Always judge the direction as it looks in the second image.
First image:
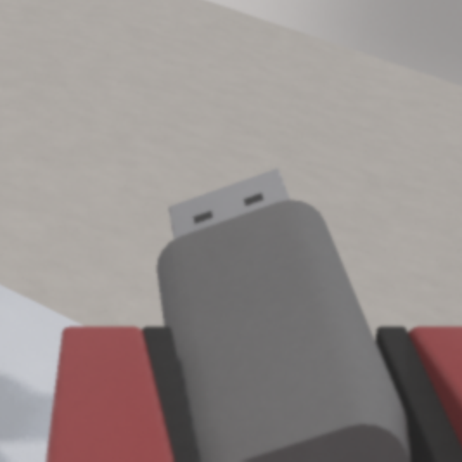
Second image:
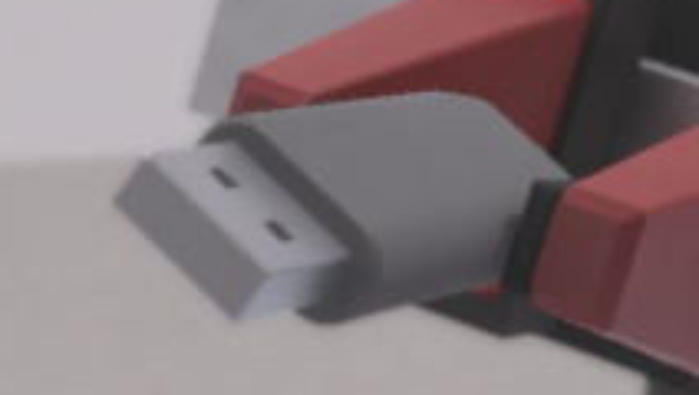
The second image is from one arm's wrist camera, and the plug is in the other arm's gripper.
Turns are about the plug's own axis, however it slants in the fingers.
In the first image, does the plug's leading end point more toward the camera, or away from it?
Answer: Away

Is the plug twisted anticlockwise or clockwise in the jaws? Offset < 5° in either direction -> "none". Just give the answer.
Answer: Clockwise
